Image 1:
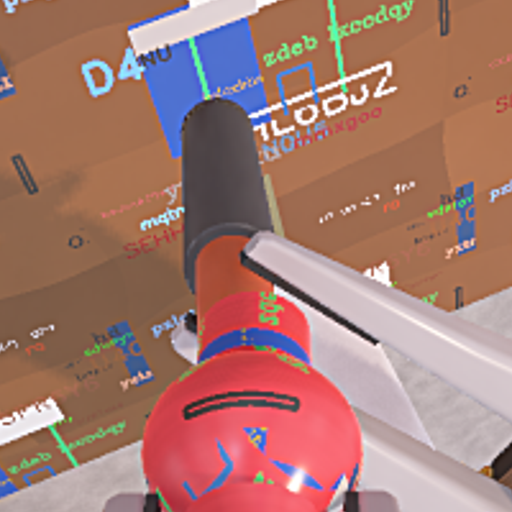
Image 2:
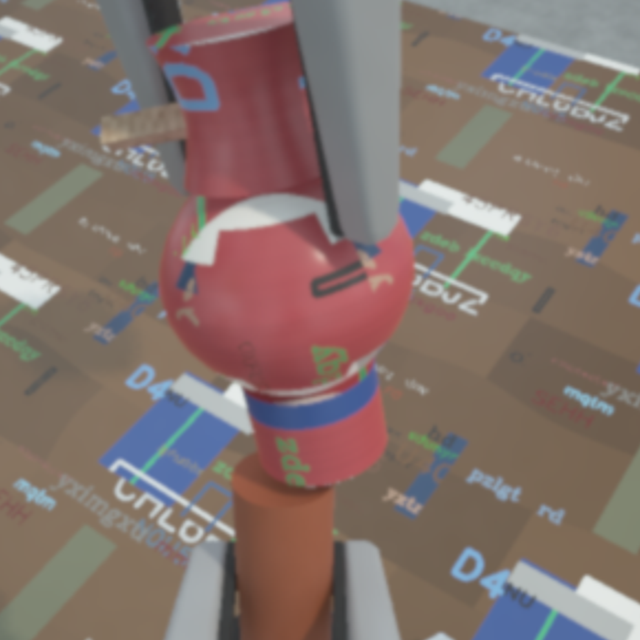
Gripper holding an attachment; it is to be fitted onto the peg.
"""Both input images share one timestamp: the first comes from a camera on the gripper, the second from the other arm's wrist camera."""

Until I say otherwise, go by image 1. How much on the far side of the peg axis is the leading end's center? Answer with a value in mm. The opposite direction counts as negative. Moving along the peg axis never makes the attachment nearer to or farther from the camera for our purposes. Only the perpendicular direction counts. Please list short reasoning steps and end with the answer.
Image 1: leading end at (255, 334), peg at (241, 352)
Image 2: leading end at (323, 446), peg at (282, 475)
Let g be the gap along the axis, d the offset away from image 1's camera, and s the offset to the right in image 1
s ≈ 3.0 mm
In image 1 it looks -3.1 mm out along the axis: 0.53 g + 0.85 d - 0.01 s = -3.1
In image 2 it looks 4.6 mm out along the axis: 0.81 g - 0.39 d - 0.43 s = 4.6
Solving: g = 4.3 mm, d = -6.3 mm
Answer: -6.3

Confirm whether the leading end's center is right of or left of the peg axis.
Right

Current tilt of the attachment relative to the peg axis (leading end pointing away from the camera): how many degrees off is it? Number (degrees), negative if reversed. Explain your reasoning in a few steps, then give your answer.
If it were straight, the attachment would be seen about 31° from end-on
It's seen about 40° from end-on
Its tail end leans 40 - 31 = 9° away from the camera, so its leading end points toward the camera
Answer: -9

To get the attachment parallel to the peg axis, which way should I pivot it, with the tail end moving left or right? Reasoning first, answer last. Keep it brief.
Leading end at (255, 334)
30 mm back along its center line: (252, 452)
If it were straight, that would be at (268, 429)
The difference has a component of 18.0 px left
At about 6.21 px/mm, that's 18.0 / 6.21 = 2.9 mm
Its tail end leans asin(2.9 / 30) = 6° that way, so its leading end points right
Answer: Right
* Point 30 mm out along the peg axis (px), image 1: (251, 446)
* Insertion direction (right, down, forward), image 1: [-0.09, -0.51, 0.86]
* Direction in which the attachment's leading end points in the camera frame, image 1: [-0.01, -0.64, 0.77]
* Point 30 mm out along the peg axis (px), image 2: (278, 304)
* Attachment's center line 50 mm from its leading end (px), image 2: (257, 133)
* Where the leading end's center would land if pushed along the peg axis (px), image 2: (322, 467)
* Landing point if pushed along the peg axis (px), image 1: (253, 322)

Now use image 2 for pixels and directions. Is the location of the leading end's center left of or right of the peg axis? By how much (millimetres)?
Right, 6.6 mm
